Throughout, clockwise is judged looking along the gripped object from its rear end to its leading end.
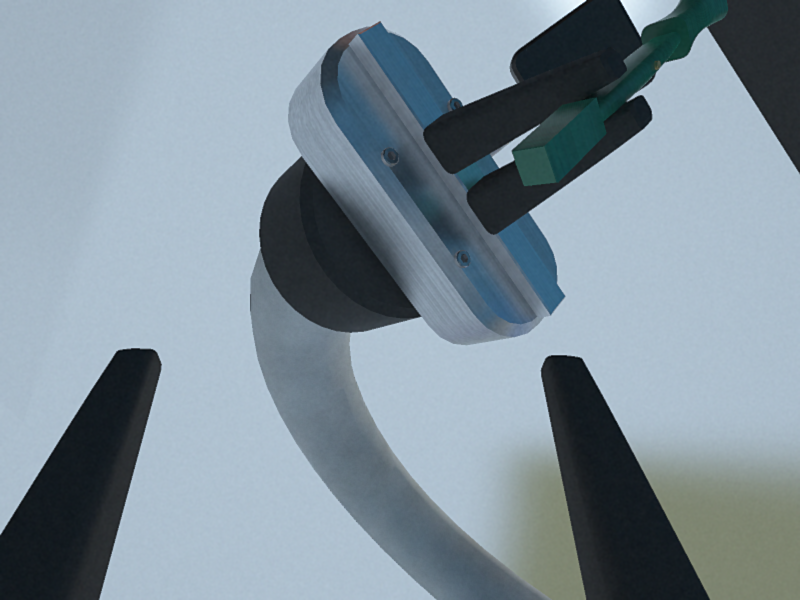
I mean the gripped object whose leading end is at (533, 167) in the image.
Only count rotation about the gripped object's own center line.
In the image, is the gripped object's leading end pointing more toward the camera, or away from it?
Toward
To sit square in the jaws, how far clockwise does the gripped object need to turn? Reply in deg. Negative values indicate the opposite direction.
15.9
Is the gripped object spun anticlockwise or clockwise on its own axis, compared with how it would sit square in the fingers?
Anticlockwise
